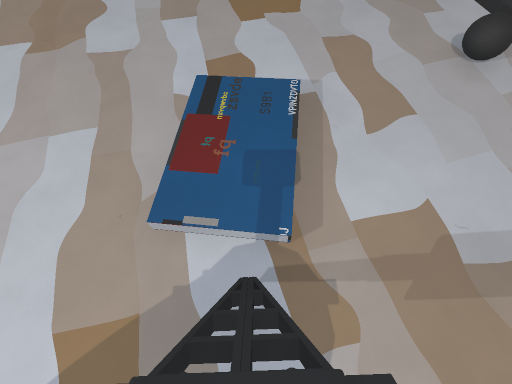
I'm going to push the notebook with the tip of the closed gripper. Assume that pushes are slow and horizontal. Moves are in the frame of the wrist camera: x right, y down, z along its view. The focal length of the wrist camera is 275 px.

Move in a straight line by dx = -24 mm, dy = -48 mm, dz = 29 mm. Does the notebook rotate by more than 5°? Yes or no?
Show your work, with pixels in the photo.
The push goes from (248, 282) to (217, 202).
In the photo, it goes mostly up.
The center of mass is at (235, 145).
The push's line passes left of the center of mass.
Pushing up, left of the center of mass, turns it clockwise.
Answer: Yes
